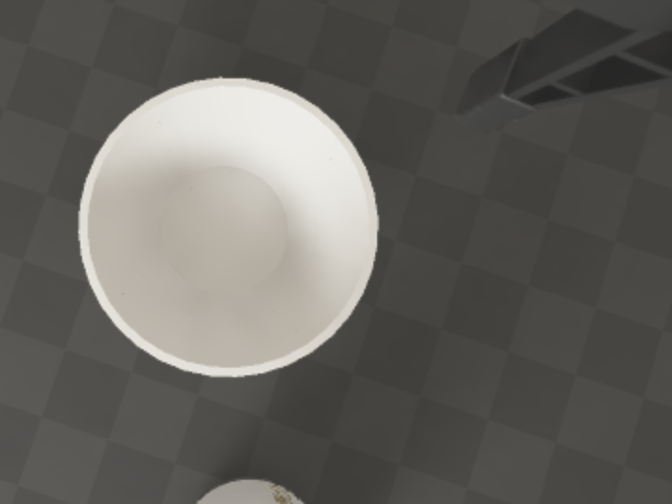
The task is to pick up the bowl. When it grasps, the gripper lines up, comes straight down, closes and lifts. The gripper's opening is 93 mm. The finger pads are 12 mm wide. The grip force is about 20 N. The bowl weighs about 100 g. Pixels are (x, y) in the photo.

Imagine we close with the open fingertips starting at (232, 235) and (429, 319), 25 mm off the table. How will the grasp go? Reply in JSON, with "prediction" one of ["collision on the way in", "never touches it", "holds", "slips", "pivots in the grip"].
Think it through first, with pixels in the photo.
Way in: clear.
The fingers overlap it by 25 mm from their tips.
Width at the pads: 18 mm
Once gripped, the pads press on it about 15° from head-on.
Weight: about 100 g
Center of mass: (225, 227), 52 mm horizontally from the middle of where it's gripped
That's more twist than the pads can resist.
Answer: {"prediction": "pivots in the grip"}
